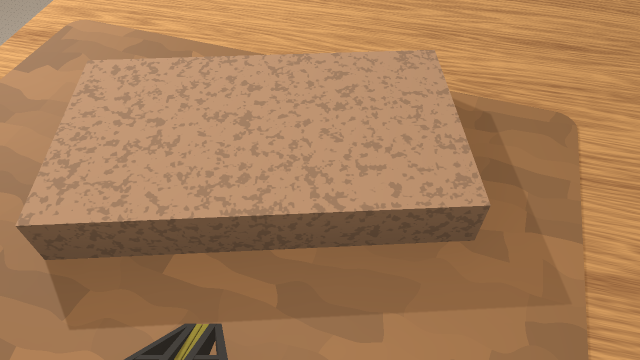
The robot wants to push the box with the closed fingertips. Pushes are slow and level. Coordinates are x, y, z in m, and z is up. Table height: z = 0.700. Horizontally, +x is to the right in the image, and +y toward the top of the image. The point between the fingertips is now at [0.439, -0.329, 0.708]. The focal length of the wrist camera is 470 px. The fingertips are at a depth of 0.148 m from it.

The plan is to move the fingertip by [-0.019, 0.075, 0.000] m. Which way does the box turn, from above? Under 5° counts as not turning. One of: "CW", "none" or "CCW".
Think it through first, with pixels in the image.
The push goes from [203, 330] to [186, 156].
In the image, it goes mostly up.
The center of mass is at [263, 142]. Projected to the push's height, it's at [264, 147].
The push's line passes left of the center of mass.
Pushing up, left of the center of mass, turns it clockwise.
Answer: CW
